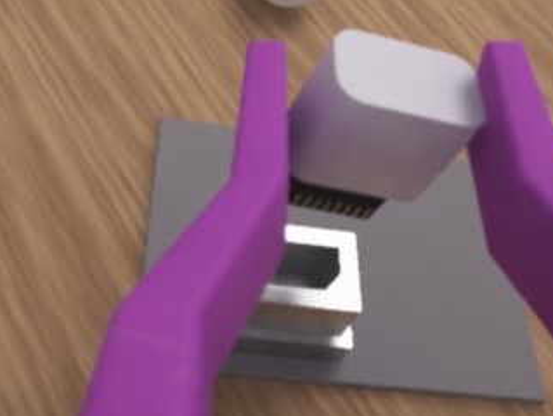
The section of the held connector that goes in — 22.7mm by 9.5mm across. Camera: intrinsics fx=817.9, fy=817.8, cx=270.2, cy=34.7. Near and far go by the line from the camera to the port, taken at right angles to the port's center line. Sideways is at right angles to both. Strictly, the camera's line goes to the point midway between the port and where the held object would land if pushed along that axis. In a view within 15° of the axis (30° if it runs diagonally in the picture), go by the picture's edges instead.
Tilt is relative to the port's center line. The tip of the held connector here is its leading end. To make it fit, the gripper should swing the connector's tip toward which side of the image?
Right
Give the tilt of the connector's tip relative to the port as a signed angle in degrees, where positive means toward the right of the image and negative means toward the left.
-5.8°
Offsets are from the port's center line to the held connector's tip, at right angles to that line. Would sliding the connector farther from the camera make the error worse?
Yes
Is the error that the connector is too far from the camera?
Yes
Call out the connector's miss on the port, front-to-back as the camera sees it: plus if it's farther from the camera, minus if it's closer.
+5 mm
